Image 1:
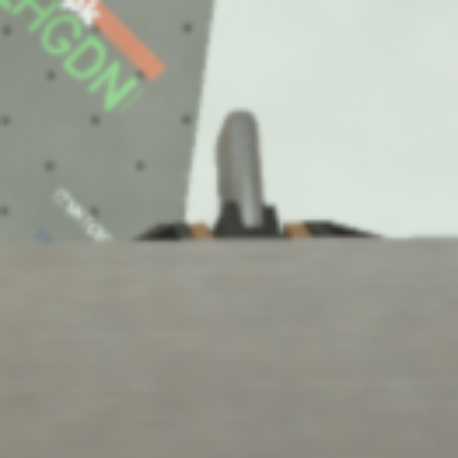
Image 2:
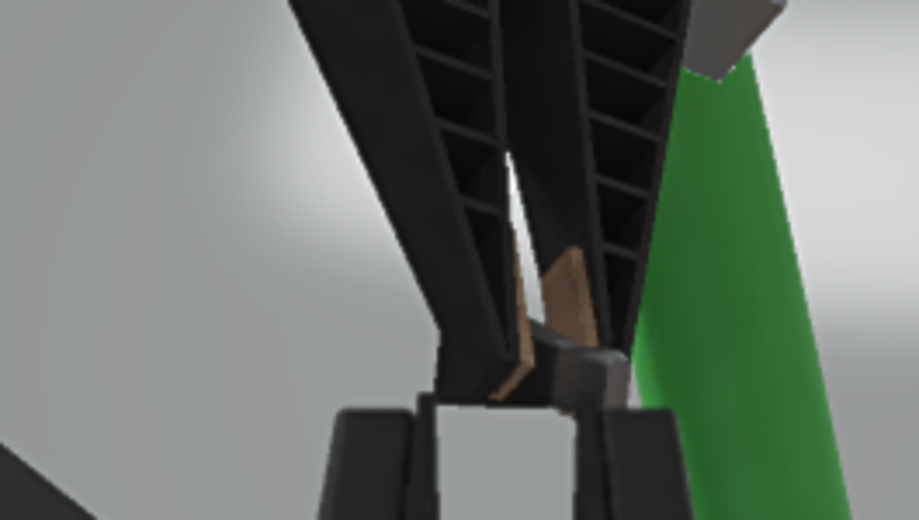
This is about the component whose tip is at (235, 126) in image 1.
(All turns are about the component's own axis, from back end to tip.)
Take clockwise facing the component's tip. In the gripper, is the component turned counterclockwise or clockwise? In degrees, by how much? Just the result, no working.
Counterclockwise, 9 deg
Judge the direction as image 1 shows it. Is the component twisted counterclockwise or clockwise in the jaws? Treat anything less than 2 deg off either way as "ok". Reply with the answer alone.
Clockwise
